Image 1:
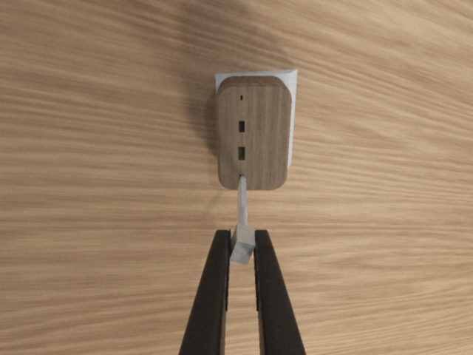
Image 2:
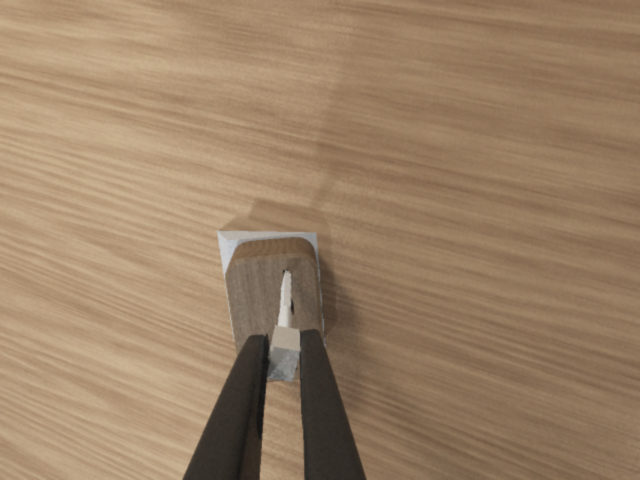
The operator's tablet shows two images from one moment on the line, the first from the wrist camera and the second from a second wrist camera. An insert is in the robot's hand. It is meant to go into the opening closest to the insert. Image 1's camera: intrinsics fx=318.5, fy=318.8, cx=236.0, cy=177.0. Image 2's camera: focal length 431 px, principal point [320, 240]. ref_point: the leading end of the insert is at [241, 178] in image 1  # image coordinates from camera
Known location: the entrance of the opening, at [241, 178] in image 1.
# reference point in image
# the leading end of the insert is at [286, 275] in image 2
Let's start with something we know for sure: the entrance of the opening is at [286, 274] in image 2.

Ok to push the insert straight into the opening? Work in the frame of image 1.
No. Roll the insert 18 degrees anticlockwise, as seen from its back end. Then slide it straight in.
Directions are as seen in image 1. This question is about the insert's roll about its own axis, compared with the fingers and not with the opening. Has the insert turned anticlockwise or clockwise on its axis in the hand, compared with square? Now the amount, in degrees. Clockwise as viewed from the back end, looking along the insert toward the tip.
18 degrees clockwise
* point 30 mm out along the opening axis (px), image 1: [241, 204]
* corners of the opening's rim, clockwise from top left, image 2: [283, 269], [288, 269], [289, 279], [284, 280]
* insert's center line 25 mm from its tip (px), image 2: [285, 299]
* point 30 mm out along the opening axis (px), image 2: [285, 305]
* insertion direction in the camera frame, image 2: [-0.06, -0.29, 0.95]
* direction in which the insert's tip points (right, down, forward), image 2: [-0.06, -0.29, 0.95]
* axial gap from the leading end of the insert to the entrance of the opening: 0.2 mm
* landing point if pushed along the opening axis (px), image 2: [286, 274]
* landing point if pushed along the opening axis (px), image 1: [241, 178]
